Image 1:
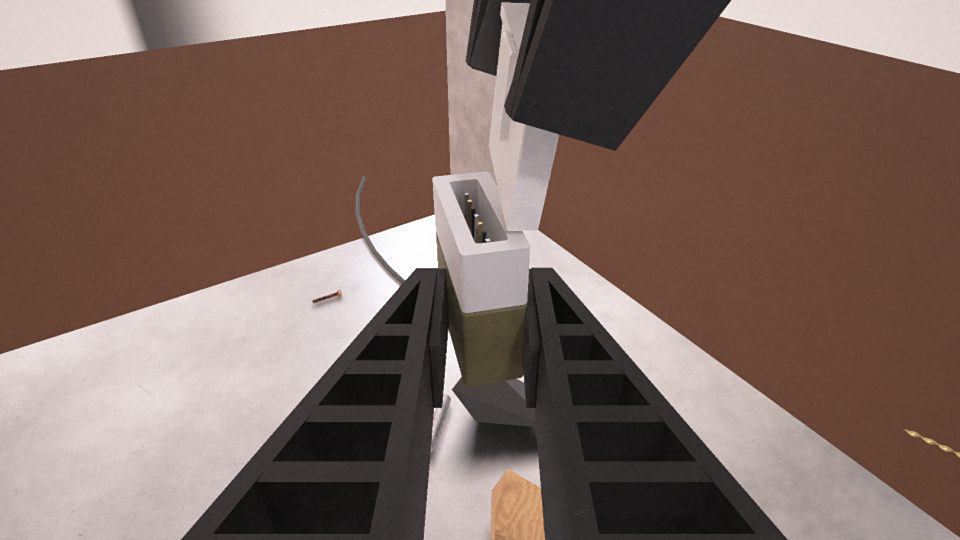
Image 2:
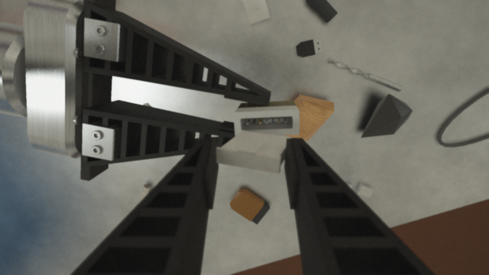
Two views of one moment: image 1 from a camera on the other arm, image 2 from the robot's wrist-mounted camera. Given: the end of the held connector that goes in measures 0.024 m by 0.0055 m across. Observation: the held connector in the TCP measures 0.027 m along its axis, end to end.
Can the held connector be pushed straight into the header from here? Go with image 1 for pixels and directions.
Not yet. Tilt the held connector's back end 5 degrees left and 14 degrees away from the camera, pivoting on its leading end. Twist it 5 degrees counterclockwise, as seen from its back end. Move the held connector 6 mm left and 1 mm towards the camera. Then guide it straight in.

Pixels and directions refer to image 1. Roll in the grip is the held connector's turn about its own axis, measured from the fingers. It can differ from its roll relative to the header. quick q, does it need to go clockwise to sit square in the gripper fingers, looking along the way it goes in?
no

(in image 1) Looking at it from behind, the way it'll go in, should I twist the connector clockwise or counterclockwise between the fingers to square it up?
counterclockwise
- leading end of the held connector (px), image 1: (511, 185)
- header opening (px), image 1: (476, 208)
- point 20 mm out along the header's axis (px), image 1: (475, 101)
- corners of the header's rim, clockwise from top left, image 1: (449, 181), (477, 178), (509, 239), (475, 244)
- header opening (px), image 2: (266, 123)
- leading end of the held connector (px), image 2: (266, 139)
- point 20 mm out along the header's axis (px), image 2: (265, 134)
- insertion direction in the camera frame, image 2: [0.08, -0.26, 0.96]
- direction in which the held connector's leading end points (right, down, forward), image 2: [0.34, -0.28, 0.90]
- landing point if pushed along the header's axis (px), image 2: (266, 137)
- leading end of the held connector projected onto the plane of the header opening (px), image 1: (511, 204)
